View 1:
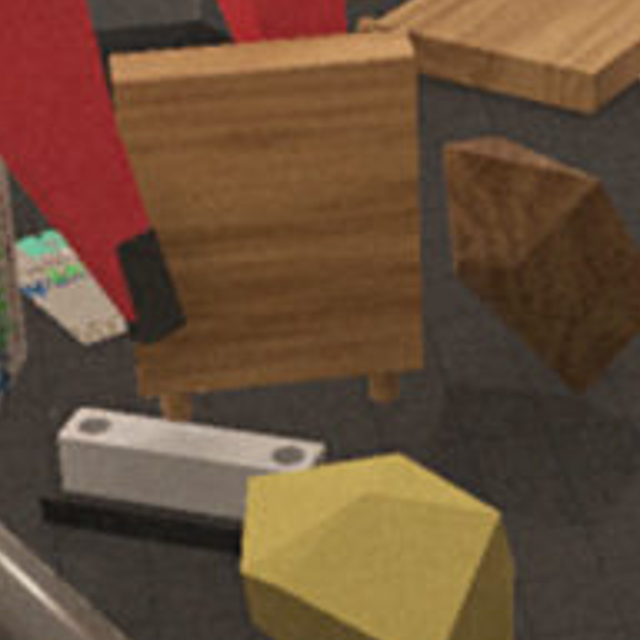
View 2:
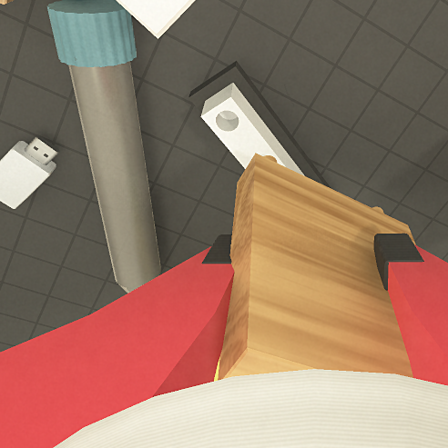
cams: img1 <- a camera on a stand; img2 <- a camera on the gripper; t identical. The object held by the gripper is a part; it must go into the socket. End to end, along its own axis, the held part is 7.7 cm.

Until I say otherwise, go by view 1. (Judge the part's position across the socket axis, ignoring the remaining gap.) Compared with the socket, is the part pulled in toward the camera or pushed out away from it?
Pushed out
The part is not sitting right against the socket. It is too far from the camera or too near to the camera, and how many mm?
Too far from the camera, by 5 mm.
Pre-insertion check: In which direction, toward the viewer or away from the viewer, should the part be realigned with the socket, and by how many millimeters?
Toward the viewer, 5 mm
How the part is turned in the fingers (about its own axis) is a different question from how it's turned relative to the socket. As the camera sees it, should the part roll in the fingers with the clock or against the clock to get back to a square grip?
against the clock
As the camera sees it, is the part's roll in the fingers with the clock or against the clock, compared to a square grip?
with the clock
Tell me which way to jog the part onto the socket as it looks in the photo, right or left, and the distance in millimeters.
Left, 18 millimeters
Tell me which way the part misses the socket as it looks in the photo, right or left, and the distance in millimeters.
Right, 18 millimeters
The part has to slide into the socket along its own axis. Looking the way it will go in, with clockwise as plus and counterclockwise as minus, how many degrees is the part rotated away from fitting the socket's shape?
-26.5°
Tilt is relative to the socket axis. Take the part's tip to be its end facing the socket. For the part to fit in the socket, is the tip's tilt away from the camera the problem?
Yes
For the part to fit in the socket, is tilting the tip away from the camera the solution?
No
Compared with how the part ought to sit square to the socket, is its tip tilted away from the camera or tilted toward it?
Away from the camera
